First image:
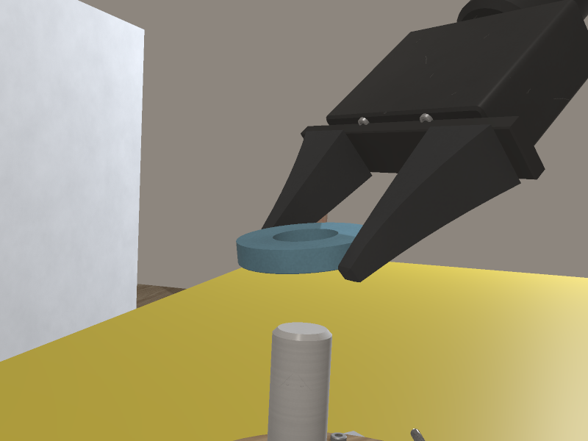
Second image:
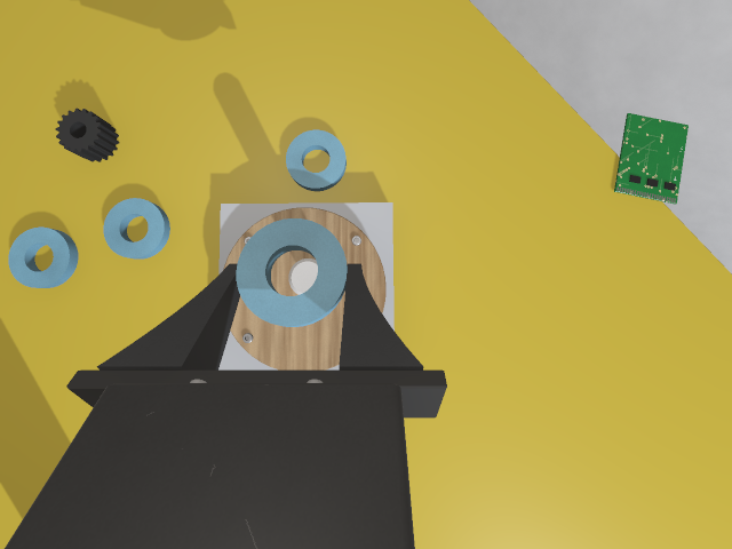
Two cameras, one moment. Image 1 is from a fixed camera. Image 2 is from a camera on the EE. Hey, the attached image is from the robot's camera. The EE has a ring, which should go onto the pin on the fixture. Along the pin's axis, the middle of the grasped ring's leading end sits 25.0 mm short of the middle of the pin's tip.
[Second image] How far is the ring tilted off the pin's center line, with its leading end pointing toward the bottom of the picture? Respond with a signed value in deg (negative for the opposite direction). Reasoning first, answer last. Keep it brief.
Leading end at [295, 274]
10 mm back along its center line: [290, 269]
If it were straight, that would be at [290, 272]
The difference has a component of 3.5 px toward the top of the picture
At about 2.36 px/mm, that's 3.5 / 2.36 = 1.5 mm
Its back end leans asin(1.5 / 10) = 9° that way, so its leading end points toward the bottom of the picture
So: 9
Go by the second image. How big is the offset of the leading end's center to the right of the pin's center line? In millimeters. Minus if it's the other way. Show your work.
Leading end at [295, 274], pin at [307, 277]
Gap along the axis ≈ 25.0 mm
Pushed straight on, it lands at [306, 277]
Its miss has a component of 1.3 px left
Scale that way ≈ 1.88 px/mm
Offset = 1.3 / 1.88 = 0.7 mm
So: -0.7
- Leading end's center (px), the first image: [307, 257]
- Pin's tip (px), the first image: [302, 328]
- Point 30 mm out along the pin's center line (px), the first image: [306, 242]
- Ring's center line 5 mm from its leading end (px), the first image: [306, 242]
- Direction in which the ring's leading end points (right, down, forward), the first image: [0.07, 0.98, 0.16]
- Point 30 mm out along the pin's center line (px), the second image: [294, 273]
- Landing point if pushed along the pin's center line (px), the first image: [303, 328]
